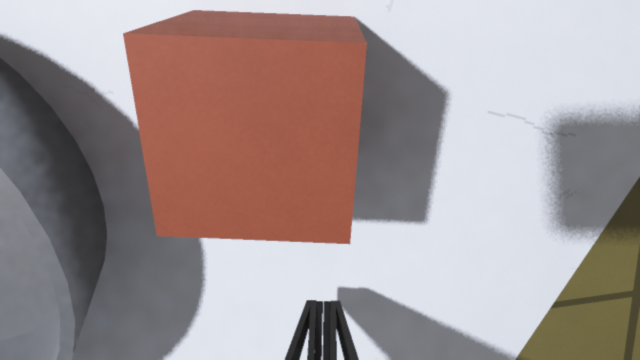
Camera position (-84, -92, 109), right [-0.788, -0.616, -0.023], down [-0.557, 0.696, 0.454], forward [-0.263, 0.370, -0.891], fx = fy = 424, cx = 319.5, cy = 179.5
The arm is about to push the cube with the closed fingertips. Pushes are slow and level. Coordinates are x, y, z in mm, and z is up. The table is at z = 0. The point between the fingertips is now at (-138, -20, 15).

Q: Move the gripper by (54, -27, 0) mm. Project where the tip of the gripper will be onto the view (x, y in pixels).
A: (213, 133)

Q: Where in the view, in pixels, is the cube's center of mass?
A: (264, 116)

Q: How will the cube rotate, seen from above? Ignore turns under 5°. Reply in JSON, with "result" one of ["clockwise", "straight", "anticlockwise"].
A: {"result": "clockwise"}

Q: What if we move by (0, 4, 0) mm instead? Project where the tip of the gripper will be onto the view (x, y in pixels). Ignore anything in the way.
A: (314, 316)

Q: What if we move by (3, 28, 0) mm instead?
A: (262, 355)
